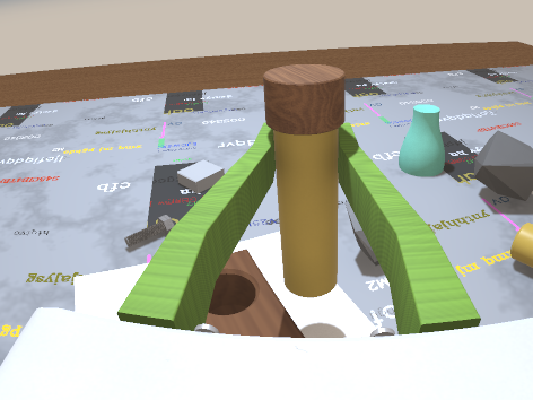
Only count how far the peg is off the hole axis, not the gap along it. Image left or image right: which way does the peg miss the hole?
Image right
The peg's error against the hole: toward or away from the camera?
Away
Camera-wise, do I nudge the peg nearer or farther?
nearer
